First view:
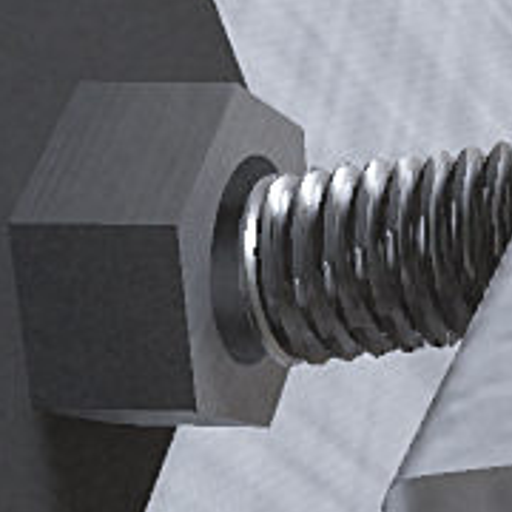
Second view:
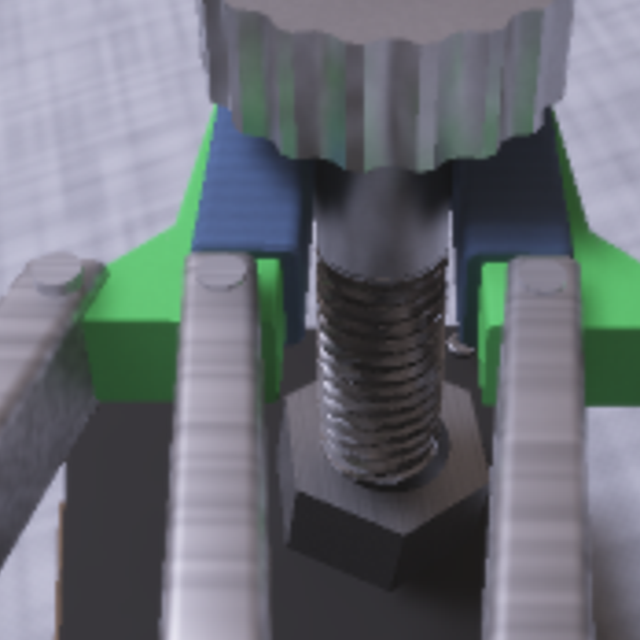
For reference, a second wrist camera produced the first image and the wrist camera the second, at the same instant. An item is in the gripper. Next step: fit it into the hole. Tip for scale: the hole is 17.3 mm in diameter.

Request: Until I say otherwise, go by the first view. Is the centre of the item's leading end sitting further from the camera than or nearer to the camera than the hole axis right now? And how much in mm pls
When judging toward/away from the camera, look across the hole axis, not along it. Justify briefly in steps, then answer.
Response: The first view: leading end at x=277, y=270, hole at x=254, y=259
The second view: leading end at x=379, y=439, hole at x=386, y=438
Let g be the gap along the axis, d the offset away from the first view's camera, and s the offset downward in the first view
s ≈ 0.8 mm
In the first view it looks 1.9 mm out along the axis: 0.93 g + 0.38 d = 1.9
In the second view it looks -0.9 mm across the axis (right is positive): 0.53 d + 0.85 s = -0.9
Solving: g = 3.3 mm, d = -3.0 mm
So: Nearer, 3.0 mm
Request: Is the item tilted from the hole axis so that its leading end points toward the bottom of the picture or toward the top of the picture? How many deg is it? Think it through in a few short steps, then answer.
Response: Leading end at x=277, y=270
10 mm back along its center line: x=398, y=254
If it were straight, that would be at x=400, y=272
The difference has a component of 18.0 px toward the top of the picture
At about 12.64 px/mm, that's 18.0 / 12.64 = 1.4 mm
Its rear end leans asin(1.4 / 10) = 8° that way, so its leading end points toward the bottom of the picture
So: Down, 8 degrees
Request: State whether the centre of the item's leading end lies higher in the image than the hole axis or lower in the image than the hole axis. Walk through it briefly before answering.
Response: Leading end at x=277, y=270, hole at x=254, y=259
Gap along the axis ≈ 3.2 mm
Pushed straight in, it lands at x=238, y=270
Its miss has a component of 10.5 px toward the bottom of the picture
Scale that way ≈ 12.42 px/mm
Offset = 10.5 / 12.42 = 0.8 mm
So: Lower
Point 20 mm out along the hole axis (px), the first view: x=493, y=263
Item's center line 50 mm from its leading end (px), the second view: x=384, y=126
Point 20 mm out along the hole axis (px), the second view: x=409, y=338
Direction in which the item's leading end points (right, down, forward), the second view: [-0.01, 0.80, 0.59]
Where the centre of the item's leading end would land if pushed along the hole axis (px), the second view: x=376, y=454
